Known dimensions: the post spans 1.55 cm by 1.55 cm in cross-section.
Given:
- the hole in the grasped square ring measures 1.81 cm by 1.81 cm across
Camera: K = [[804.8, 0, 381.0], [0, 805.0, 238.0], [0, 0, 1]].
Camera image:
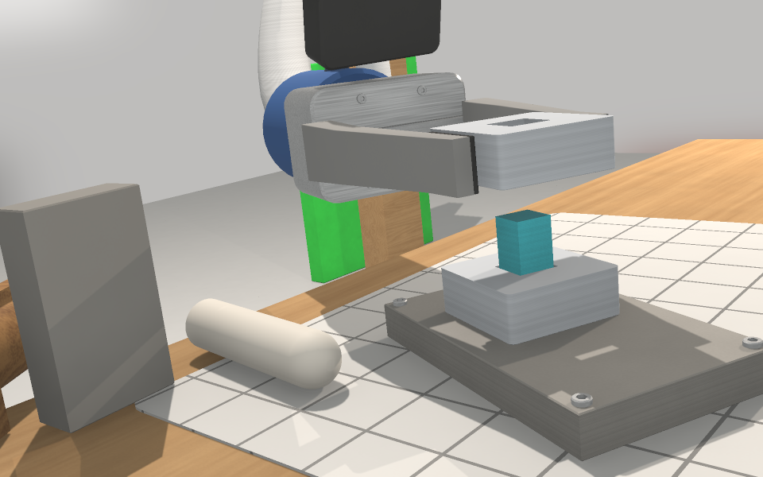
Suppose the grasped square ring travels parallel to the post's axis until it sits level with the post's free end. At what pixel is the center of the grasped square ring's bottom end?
(524, 215)

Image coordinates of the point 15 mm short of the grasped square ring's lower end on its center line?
(518, 134)

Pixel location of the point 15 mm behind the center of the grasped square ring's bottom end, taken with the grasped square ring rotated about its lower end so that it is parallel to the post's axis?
(518, 134)

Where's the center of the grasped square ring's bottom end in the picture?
(521, 172)

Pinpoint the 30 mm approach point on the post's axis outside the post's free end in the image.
(517, 140)

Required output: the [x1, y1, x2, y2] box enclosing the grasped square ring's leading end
[432, 157, 618, 191]

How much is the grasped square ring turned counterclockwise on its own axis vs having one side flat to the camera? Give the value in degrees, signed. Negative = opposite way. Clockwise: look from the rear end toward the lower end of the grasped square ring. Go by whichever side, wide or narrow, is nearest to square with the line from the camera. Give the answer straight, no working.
34

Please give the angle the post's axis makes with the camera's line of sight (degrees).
77 degrees

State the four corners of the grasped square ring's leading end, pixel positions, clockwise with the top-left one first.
(432, 176), (536, 157), (618, 168), (502, 191)

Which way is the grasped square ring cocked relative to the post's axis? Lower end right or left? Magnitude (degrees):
0 degrees
